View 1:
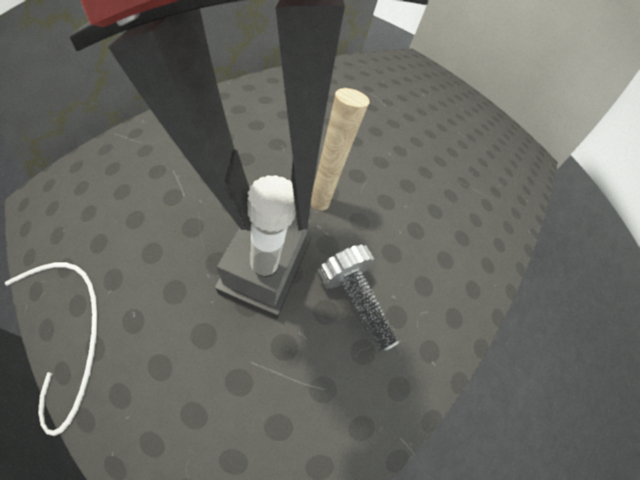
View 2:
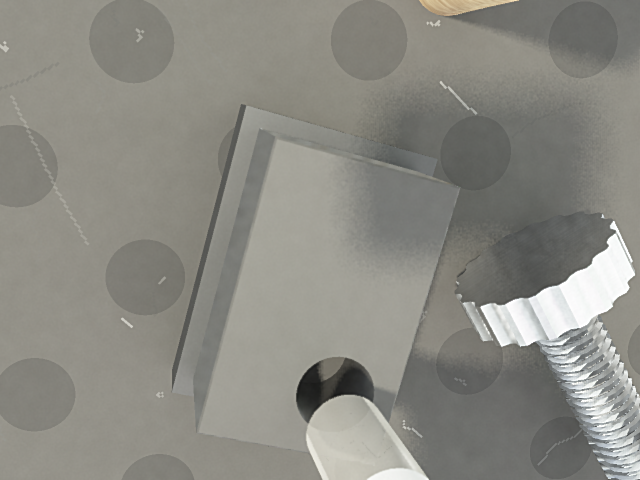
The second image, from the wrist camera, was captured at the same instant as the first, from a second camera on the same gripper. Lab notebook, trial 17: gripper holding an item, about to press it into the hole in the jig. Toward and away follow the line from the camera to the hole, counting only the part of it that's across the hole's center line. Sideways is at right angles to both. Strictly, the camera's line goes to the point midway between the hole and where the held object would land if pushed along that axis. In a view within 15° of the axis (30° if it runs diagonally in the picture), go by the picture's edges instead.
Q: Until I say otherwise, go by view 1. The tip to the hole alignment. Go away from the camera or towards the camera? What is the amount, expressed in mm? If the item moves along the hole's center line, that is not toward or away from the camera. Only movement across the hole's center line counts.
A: away, 4 mm

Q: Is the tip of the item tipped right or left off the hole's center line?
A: left

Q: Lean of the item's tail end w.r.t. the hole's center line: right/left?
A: right

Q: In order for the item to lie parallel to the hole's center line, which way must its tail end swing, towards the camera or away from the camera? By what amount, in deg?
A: away, 0.9 deg
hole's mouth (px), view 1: (265, 264)
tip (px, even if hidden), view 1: (264, 263)
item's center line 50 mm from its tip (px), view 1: (269, 222)
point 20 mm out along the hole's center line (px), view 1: (265, 250)
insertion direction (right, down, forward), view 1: [-0.18, 0.50, 0.85]
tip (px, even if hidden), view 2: (344, 430)
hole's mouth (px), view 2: (335, 394)
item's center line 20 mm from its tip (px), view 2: (369, 473)
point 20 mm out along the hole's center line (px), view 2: (353, 430)
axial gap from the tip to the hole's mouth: 10 mm
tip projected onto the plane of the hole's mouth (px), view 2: (335, 412)
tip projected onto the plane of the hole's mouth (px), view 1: (264, 269)

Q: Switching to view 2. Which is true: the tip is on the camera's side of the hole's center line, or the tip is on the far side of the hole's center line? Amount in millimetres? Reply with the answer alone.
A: far side, 4 mm

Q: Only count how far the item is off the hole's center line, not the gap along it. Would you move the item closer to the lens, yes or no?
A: Yes

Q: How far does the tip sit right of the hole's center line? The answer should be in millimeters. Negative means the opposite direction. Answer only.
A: -2

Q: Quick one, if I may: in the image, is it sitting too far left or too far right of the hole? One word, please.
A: left
